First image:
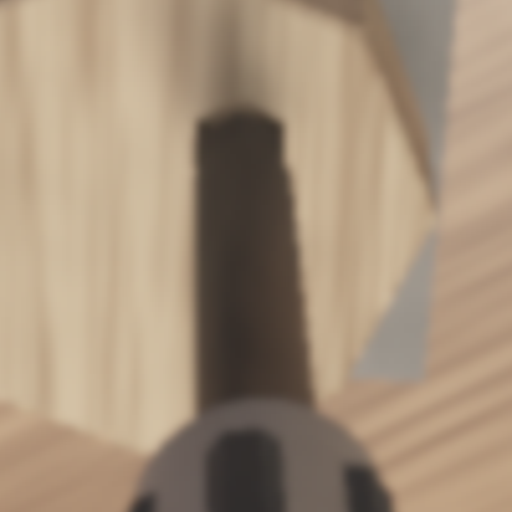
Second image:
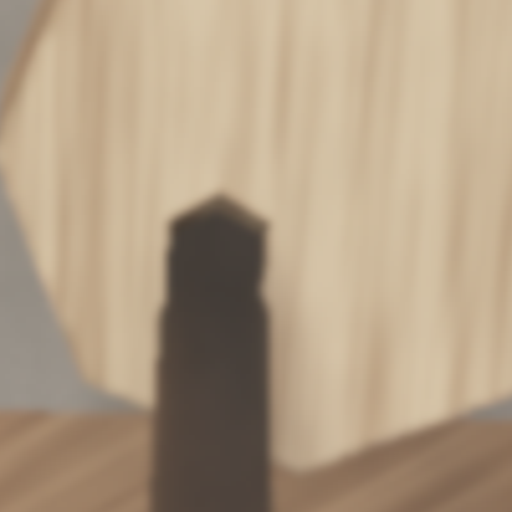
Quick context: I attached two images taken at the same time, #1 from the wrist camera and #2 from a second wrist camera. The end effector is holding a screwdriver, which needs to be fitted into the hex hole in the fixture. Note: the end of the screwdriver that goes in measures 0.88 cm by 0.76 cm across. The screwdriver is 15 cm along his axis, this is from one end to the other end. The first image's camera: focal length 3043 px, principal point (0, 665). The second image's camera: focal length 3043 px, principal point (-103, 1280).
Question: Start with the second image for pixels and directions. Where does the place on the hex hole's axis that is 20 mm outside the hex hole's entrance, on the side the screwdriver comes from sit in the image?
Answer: (220, 338)
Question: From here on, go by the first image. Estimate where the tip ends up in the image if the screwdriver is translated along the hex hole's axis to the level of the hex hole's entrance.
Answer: (241, 146)
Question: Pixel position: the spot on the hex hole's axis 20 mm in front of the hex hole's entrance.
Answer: (237, 257)
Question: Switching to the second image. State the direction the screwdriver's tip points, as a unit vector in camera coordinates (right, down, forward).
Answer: [0.08, -0.73, 0.67]
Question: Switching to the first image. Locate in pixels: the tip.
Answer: (240, 155)
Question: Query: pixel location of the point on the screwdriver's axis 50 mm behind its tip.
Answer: (251, 351)
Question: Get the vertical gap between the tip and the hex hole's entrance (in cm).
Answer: 0.18 cm
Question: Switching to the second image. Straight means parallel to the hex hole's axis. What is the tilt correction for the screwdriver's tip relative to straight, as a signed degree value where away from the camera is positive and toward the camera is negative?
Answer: +11°
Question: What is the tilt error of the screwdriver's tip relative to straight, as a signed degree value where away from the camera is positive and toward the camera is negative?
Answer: -11°
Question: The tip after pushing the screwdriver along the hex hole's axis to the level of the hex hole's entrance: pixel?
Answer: (214, 250)
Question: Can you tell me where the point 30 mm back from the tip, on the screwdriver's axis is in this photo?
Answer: (211, 468)
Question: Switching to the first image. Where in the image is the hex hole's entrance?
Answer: (239, 146)
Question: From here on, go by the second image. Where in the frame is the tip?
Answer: (215, 258)
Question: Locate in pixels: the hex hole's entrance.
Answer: (216, 250)
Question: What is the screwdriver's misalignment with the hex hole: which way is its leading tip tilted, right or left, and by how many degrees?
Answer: Right, 2 degrees
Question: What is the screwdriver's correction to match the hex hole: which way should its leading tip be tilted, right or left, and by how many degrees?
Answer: Left, 2 degrees
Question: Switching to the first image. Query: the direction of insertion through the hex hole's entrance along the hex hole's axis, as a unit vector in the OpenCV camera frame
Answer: [0.07, -0.60, 0.80]
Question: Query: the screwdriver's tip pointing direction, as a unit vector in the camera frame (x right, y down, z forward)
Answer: [0.06, -0.44, 0.90]
